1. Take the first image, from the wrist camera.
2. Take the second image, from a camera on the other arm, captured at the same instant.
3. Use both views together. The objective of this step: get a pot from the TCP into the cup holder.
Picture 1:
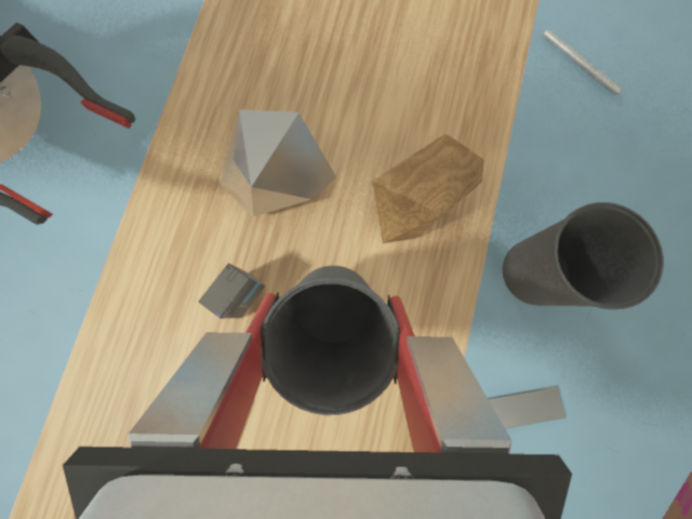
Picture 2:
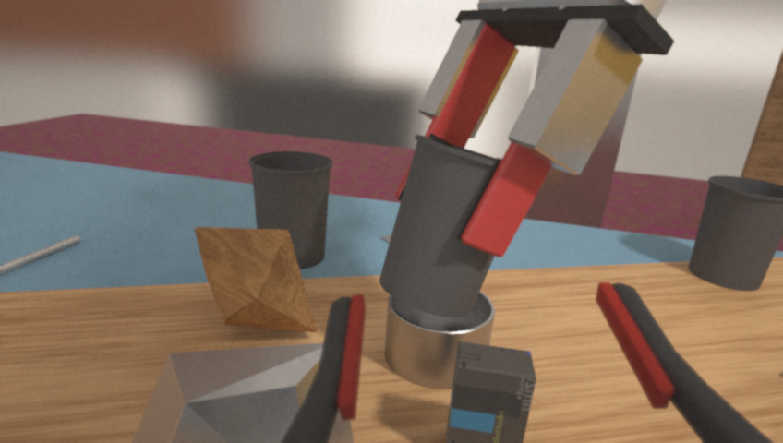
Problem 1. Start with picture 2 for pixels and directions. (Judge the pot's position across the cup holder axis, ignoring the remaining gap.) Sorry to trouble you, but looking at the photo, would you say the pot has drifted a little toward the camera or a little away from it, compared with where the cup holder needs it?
toward

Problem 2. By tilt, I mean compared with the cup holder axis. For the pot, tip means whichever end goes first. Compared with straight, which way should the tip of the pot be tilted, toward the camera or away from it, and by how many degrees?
Away from the camera, 9°

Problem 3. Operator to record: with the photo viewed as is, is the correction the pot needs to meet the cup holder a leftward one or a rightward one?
Rightward

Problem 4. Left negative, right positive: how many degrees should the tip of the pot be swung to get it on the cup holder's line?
12°
